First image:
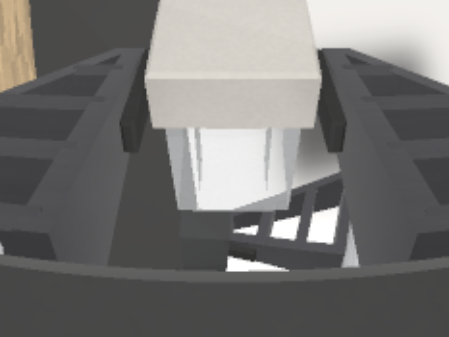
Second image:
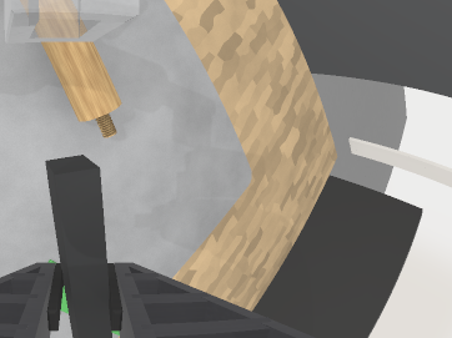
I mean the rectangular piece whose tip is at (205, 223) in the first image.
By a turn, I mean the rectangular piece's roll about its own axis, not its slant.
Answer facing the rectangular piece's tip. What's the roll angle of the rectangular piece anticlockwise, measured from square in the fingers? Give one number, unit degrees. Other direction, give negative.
15
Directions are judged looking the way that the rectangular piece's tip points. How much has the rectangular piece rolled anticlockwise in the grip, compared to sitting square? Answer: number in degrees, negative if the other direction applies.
-15
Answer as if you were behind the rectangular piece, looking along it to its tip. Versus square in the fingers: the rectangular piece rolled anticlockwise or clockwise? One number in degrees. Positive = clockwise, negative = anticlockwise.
15
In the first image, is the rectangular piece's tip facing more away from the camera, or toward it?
toward
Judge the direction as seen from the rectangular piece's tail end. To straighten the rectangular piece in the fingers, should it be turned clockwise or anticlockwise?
anticlockwise
